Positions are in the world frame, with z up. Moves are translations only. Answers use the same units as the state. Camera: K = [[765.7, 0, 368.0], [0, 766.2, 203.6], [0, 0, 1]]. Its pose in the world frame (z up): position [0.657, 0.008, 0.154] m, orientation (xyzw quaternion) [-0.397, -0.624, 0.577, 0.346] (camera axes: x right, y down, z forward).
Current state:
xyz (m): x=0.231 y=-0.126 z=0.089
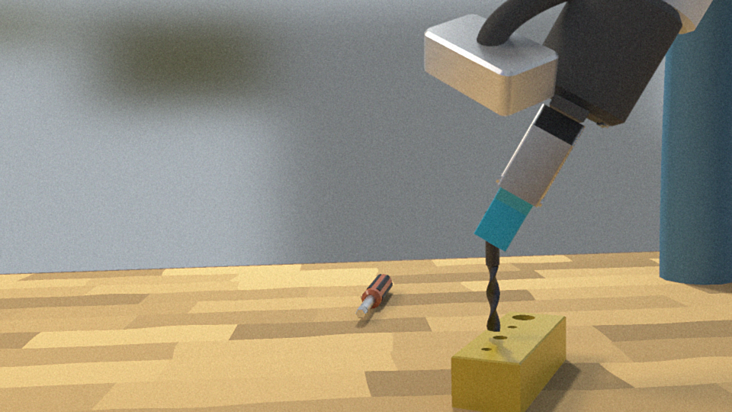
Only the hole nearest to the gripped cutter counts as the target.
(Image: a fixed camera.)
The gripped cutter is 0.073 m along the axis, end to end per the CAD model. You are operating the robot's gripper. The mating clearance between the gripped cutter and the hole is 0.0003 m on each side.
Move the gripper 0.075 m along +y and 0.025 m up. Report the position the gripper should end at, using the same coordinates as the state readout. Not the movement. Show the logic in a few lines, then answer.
Now at x=0.231 y=-0.126 z=0.089
Move by x=0.000 y=0.075 z=0.025
x: 0.231 + 0.000 = 0.231
y: -0.126 + 0.075 = -0.051
z: 0.089 + 0.025 = 0.114
Answer: x=0.231 y=-0.051 z=0.114
